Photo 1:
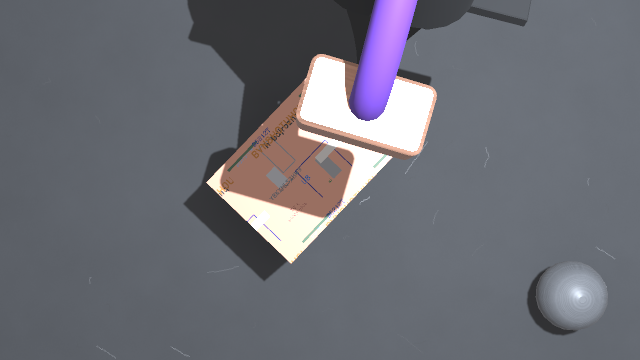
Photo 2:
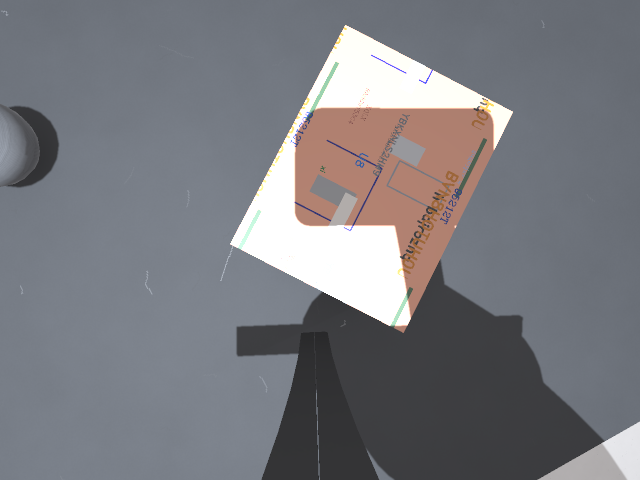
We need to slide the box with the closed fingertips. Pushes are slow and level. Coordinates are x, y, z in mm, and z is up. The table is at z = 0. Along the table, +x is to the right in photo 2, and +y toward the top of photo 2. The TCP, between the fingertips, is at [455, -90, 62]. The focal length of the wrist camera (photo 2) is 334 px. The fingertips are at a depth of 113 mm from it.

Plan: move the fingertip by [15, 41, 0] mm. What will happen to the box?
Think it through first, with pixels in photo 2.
The push goes from [314, 338] to [358, 217].
In photo 2, it goes mostly up.
The center of mass is at [358, 195]. Projected to the push's height, it's at [369, 181].
The push's line passes through the center of mass.
Pushing up, through the center of mass, slides it with almost no turn.
Answer: It slides along with almost no turn.

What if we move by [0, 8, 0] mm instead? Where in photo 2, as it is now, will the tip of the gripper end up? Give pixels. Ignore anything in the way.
[314, 315]

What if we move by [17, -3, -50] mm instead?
[347, 318]
